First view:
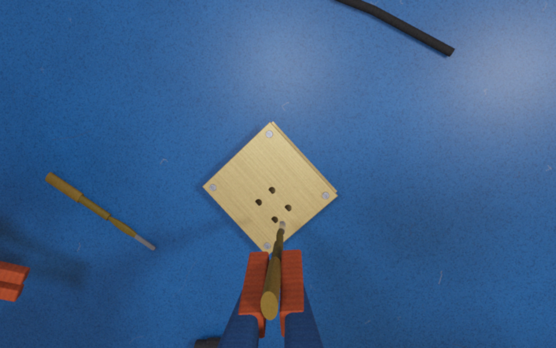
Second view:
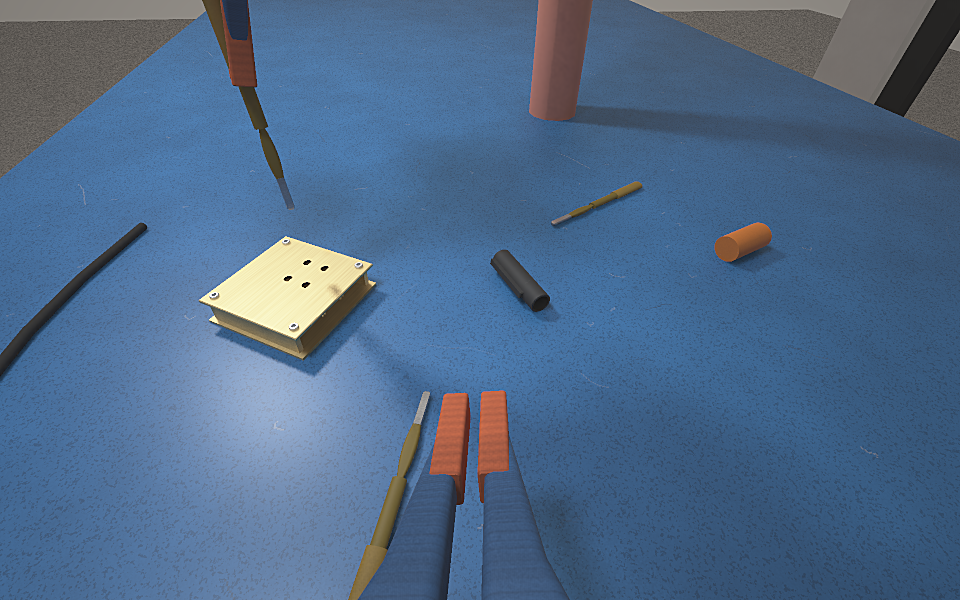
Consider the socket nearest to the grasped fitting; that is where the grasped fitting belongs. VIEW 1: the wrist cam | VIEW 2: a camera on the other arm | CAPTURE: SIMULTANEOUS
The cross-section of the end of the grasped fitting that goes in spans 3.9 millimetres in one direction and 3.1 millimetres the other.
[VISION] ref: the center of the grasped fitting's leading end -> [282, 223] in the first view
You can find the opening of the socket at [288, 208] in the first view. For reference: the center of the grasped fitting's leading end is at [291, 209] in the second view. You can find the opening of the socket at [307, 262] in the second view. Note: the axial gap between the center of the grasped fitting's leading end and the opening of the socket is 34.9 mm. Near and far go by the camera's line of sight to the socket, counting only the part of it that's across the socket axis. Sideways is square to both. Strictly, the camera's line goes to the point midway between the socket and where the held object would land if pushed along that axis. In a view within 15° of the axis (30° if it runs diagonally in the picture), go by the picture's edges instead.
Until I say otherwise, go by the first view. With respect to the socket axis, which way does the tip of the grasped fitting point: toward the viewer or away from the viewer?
away
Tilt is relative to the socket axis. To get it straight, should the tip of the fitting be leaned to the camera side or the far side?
Lean it 5° to the camera side.
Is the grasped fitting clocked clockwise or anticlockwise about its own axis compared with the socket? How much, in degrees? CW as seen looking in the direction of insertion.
Hard to tell from this view: probably between 47 degrees clockwise and 7 degrees clockwise. A closer look or another angle would help.
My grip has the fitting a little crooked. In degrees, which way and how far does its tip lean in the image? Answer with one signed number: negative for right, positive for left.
3°
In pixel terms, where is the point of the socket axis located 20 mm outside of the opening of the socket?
[284, 216]
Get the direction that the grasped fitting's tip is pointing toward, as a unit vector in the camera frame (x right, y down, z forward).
[0.05, -0.09, 0.99]
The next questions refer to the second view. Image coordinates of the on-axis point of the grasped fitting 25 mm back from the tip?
[274, 162]
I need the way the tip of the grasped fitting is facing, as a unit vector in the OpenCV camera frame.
[0.07, 0.77, 0.63]
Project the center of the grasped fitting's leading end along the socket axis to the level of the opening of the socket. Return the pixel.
[307, 262]
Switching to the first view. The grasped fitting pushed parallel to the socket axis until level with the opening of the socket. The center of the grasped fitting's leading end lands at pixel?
[288, 207]
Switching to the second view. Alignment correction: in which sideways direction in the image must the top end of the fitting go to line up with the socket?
Right
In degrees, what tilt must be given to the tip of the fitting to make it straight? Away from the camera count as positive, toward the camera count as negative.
+5°
